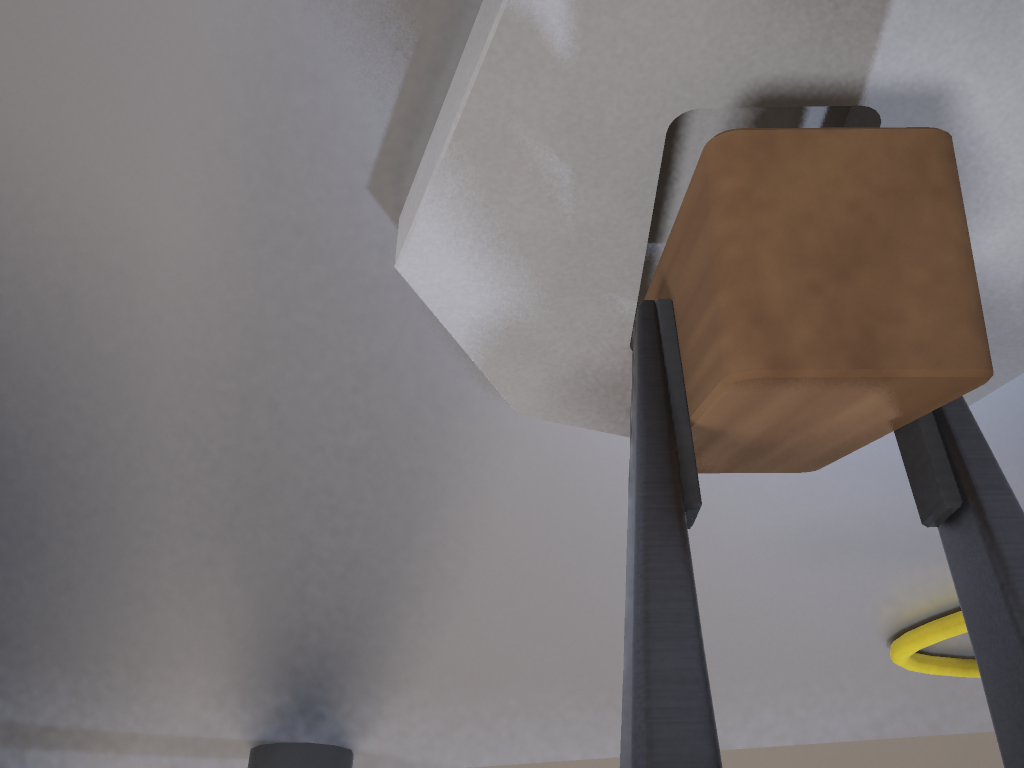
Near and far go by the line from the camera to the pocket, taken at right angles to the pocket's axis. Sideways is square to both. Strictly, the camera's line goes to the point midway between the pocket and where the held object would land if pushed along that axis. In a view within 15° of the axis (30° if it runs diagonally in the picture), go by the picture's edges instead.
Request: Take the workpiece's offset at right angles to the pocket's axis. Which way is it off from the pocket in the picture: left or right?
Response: Right
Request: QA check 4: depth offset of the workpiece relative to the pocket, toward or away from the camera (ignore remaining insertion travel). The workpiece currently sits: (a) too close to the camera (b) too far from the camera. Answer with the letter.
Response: a
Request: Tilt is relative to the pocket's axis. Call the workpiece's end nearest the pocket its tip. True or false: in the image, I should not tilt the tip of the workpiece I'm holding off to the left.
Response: False
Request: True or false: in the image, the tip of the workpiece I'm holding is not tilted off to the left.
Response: True
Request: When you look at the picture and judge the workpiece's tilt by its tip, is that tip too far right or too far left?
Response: The tip is too far right.
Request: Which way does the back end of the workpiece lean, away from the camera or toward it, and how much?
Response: Away from the camera, 16 degrees.
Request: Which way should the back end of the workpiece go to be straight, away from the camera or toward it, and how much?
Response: Toward the camera, 16 degrees.
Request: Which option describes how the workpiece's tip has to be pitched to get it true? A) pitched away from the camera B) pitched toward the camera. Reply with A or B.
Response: A
